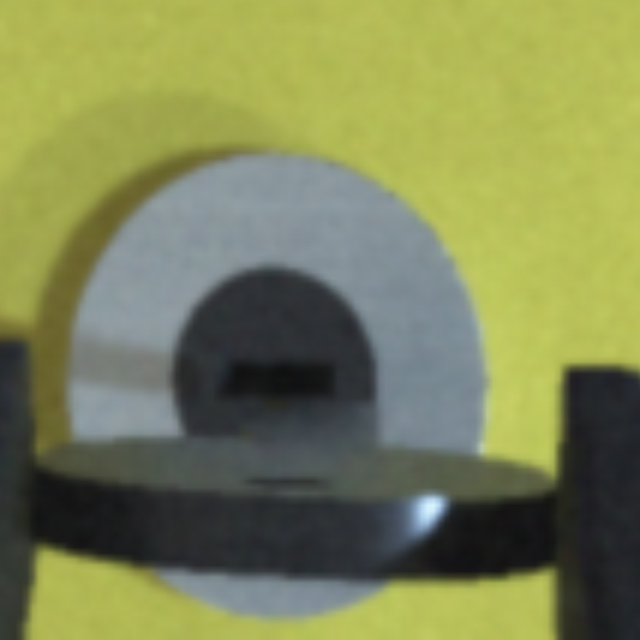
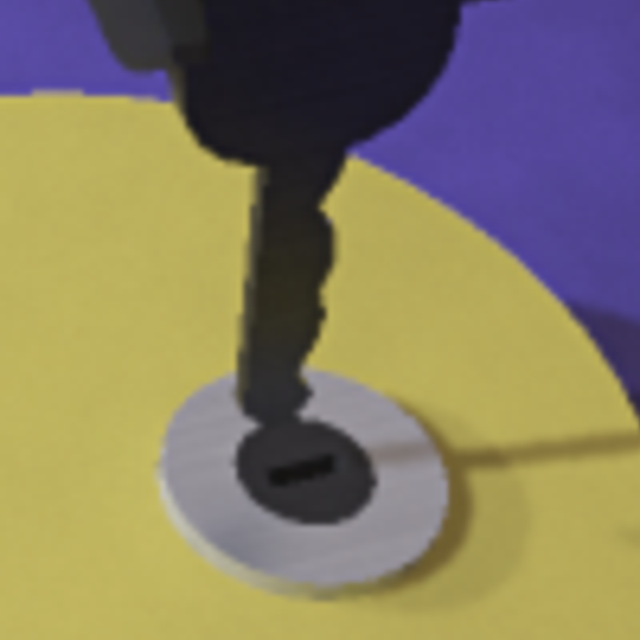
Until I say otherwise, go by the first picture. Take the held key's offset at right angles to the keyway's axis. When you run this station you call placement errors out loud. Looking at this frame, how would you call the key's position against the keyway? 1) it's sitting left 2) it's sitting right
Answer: 2
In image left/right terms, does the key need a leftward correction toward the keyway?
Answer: Yes
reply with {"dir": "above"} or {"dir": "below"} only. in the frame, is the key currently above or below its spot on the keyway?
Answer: {"dir": "below"}
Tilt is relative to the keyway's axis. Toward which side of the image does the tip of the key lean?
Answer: Left
